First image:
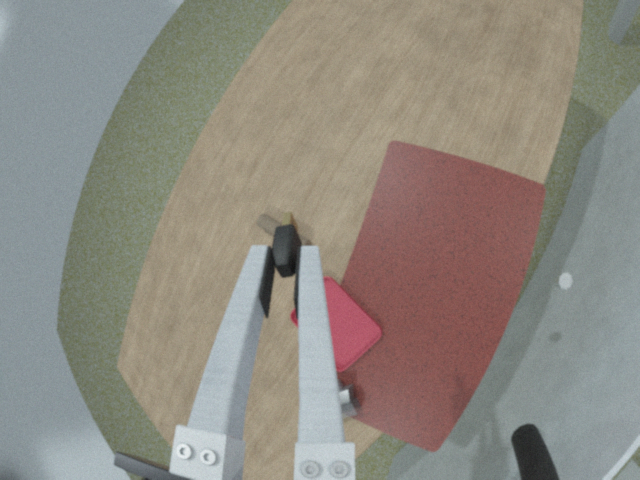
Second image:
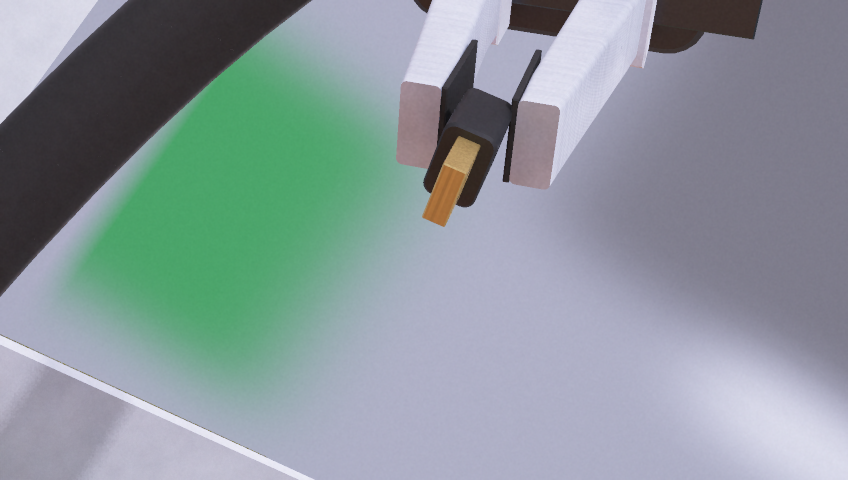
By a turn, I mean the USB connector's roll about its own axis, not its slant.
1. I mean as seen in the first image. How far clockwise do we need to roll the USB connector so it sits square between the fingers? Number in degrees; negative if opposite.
15
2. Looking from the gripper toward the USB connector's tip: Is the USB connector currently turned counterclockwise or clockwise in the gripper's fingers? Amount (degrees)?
Counterclockwise, 15 degrees
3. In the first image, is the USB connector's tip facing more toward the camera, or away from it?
Away
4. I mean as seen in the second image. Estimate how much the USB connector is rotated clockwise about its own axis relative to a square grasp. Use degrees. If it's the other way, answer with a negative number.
15
